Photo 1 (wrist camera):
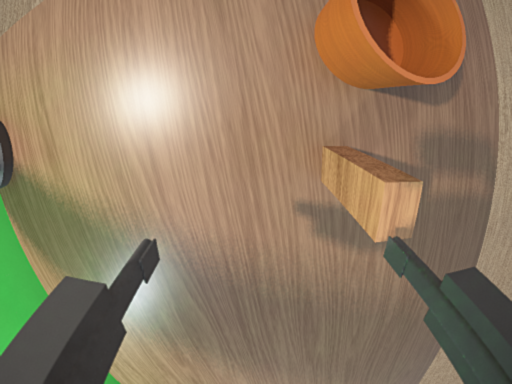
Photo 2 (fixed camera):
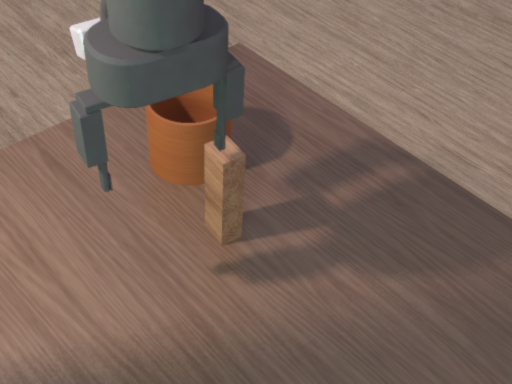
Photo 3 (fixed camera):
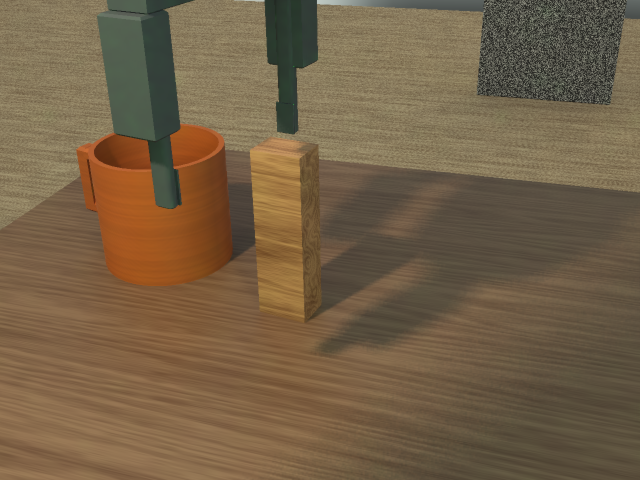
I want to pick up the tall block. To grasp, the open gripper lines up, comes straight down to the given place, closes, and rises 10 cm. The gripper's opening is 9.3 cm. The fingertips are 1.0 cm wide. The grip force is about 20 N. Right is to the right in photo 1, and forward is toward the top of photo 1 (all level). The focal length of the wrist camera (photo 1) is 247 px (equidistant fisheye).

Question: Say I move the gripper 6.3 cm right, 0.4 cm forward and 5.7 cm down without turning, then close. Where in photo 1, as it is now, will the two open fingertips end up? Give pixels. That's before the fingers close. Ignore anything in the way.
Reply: [294, 192] and [421, 192]

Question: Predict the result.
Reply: It's held firmly, and lifts cleanly.
